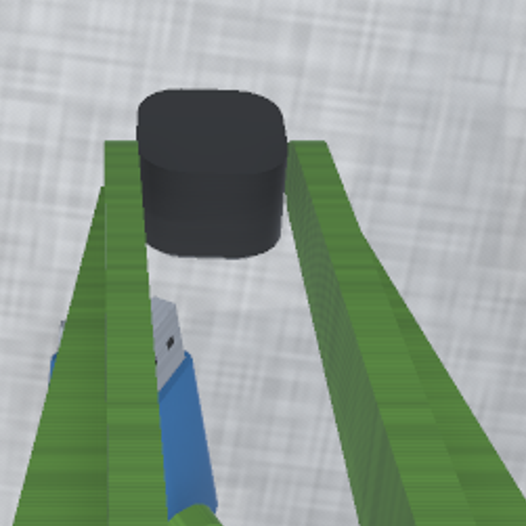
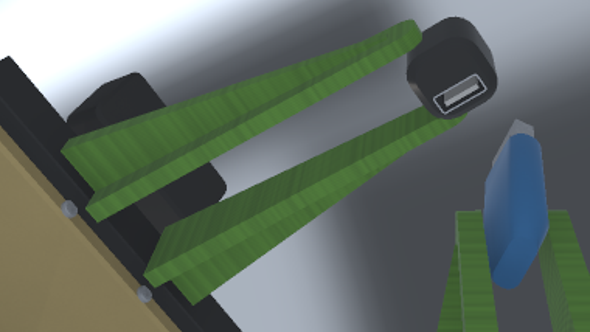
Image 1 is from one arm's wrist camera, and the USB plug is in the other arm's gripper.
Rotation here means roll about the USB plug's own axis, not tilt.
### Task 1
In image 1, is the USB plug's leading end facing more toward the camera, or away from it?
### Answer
toward
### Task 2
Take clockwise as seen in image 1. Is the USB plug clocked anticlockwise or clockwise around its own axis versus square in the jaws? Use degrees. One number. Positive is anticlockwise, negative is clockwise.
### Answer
+25
